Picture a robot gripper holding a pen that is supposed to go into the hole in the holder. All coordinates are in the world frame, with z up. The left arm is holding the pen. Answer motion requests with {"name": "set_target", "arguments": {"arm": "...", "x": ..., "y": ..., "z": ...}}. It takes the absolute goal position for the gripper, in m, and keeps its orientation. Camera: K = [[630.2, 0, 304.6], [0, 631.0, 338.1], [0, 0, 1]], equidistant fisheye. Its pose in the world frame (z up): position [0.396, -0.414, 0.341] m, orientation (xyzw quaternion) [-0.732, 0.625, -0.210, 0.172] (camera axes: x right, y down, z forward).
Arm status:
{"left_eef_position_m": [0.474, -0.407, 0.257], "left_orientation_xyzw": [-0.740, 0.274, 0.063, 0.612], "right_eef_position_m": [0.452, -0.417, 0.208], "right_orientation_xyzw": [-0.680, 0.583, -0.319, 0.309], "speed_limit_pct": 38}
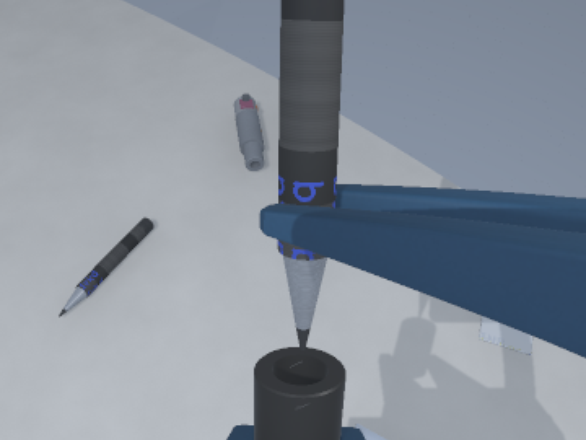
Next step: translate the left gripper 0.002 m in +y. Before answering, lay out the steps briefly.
Now at [0.474, -0.407, 0.257]
Move by [0.000, 0.002, 0.000]
x: 0.474 + 0.000 = 0.474
y: -0.407 + 0.002 = -0.405
z: 0.257 + 0.000 = 0.257
Answer: {"name": "set_target", "arguments": {"arm": "left", "x": 0.474, "y": -0.405, "z": 0.257}}
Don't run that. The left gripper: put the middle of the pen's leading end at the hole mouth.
{"name": "set_target", "arguments": {"arm": "left", "x": 0.470, "y": -0.407, "z": 0.257}}
